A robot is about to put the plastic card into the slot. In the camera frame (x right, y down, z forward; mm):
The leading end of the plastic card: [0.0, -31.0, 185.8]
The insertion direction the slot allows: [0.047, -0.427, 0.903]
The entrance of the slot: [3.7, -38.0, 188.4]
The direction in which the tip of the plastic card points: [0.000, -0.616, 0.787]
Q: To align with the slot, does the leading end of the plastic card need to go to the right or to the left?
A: right
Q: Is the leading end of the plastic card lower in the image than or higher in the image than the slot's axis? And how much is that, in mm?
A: lower, 5.2 mm
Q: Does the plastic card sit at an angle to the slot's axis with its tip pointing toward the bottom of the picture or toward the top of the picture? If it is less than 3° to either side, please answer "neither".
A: up
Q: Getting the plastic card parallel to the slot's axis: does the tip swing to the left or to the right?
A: right
